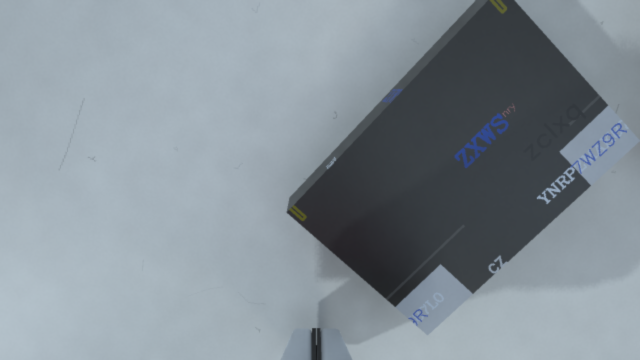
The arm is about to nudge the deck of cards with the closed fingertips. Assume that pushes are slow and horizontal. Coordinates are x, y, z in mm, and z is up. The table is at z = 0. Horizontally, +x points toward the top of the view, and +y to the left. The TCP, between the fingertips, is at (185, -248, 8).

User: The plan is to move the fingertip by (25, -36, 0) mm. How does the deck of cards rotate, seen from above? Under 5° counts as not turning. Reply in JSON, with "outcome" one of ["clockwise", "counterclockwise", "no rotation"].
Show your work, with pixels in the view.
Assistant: The push goes from (315, 350) to (424, 280).
In the view, it goes mostly right.
The center of mass is at (451, 171).
The push's line passes below the center of mass.
Pushing right, below the center of mass, turns it counterclockwise.
Answer: {"outcome": "counterclockwise"}

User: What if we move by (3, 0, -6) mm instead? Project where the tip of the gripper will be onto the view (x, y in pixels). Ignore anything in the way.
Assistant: (315, 331)
